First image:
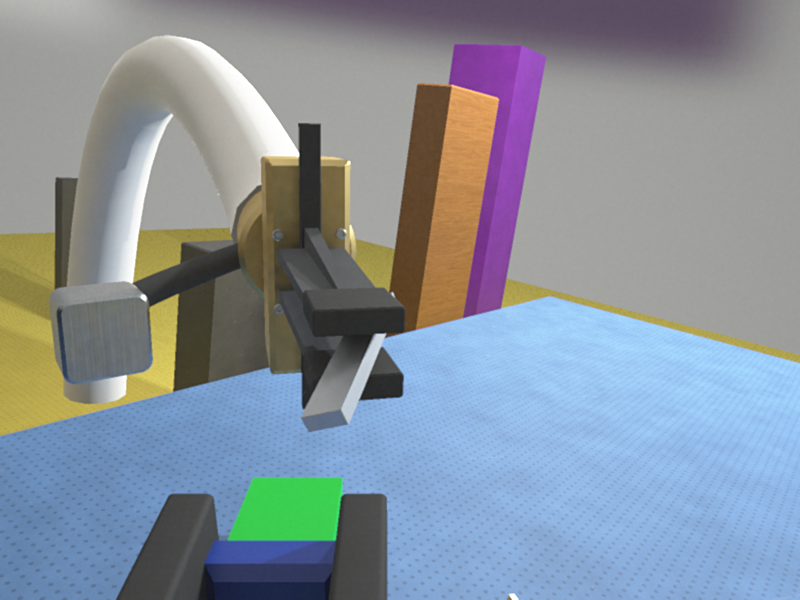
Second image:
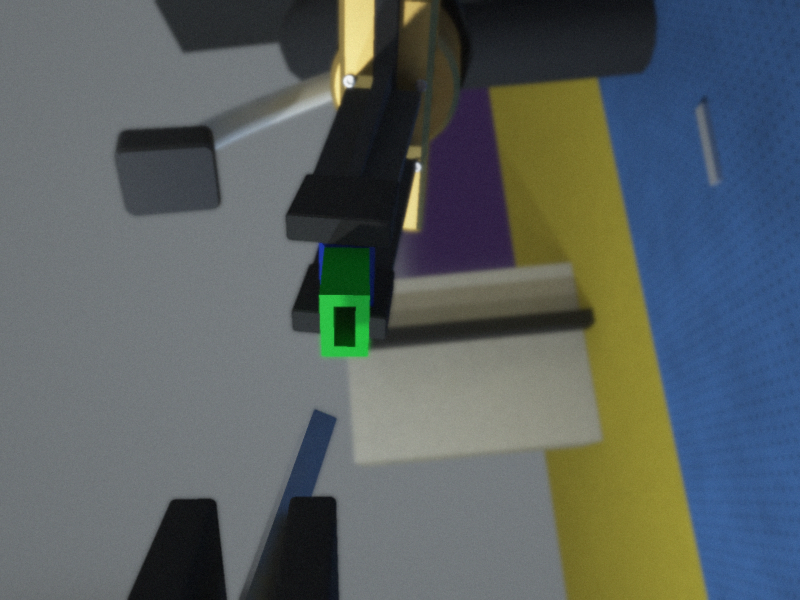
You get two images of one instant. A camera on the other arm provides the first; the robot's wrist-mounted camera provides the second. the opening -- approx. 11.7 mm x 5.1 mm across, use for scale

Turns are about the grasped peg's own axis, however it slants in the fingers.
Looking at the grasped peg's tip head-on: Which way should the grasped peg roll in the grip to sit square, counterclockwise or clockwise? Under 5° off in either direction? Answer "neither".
clockwise
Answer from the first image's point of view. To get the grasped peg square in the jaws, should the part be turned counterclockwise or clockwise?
clockwise
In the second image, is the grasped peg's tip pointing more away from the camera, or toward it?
away
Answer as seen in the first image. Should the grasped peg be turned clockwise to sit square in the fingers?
yes
